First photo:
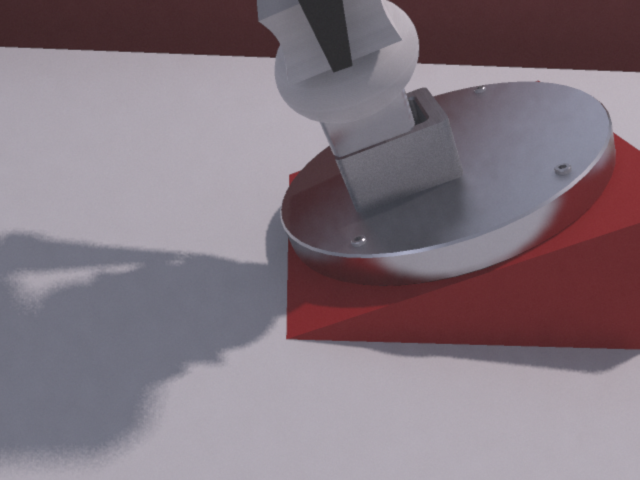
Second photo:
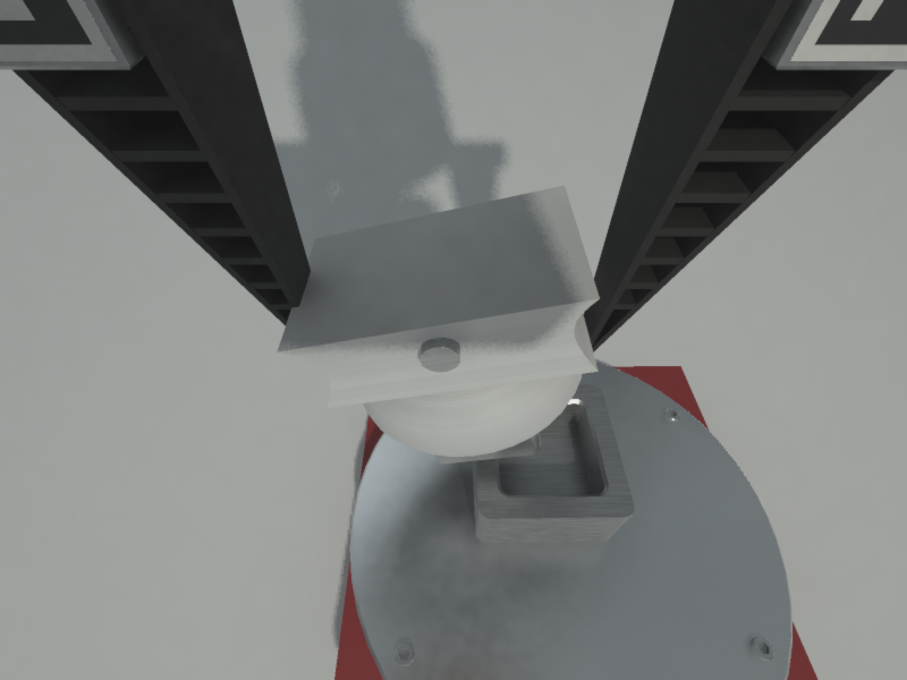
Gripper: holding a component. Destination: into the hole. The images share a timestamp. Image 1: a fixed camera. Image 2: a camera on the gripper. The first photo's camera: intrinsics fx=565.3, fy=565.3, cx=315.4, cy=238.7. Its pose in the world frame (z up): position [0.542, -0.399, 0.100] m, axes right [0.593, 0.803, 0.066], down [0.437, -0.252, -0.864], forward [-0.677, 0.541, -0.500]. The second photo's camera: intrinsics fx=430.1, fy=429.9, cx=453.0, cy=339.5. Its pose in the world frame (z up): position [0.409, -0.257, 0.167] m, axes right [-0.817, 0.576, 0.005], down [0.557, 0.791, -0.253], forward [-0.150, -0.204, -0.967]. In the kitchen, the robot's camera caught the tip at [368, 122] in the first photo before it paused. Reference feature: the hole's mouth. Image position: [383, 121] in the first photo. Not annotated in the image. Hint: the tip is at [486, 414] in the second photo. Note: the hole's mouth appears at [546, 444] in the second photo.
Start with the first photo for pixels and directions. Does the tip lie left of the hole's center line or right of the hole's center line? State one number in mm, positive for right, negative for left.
-5.6
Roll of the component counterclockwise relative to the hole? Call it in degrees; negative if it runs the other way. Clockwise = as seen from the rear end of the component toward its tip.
-1
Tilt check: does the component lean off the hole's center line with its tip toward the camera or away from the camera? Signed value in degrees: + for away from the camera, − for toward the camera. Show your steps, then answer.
If it were straight, the component would be seen about 70° from end-on
It's seen about 56° from end-on
Its rear end leans 70 - 56 = 14° toward the camera, so its tip points away from the camera
Answer: 14
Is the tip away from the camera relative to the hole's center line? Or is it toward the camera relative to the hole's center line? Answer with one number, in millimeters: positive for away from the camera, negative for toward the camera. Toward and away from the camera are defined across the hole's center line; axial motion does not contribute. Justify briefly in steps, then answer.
The first photo: tip at [368, 122], hole at [383, 121]
The second photo: tip at [486, 414], hole at [546, 444]
Let g be the gap along the axis, d the offset away from the first photo's camera, and s the offset to the right in the first photo
s ≈ -5.6 mm
In the first photo it looks 1.6 mm out along the axis: 0.94 g + 0.35 d = 1.6
In the second photo it looks -19.5 mm across the axis (right is positive): 0.9 d + 0.43 s = -19.5
Solving: g = 8.8 mm, d = -19.0 mm
Answer: -19.0
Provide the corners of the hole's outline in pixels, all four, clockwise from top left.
[344, 122], [413, 96], [427, 119], [351, 148]
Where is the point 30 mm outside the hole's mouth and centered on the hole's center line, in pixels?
[358, 49]
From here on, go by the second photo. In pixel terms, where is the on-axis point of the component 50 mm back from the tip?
[444, 300]
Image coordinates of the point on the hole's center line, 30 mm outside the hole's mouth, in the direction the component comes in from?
[565, 391]
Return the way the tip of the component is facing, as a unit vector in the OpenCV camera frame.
[0.24, 0.63, 0.74]
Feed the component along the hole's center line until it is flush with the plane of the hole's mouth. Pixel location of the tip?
[484, 428]
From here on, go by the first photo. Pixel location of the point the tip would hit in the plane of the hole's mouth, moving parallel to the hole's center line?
[375, 143]
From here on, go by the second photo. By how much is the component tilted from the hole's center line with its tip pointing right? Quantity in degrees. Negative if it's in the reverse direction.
13
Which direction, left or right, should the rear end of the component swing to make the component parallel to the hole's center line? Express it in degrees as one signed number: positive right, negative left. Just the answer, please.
13
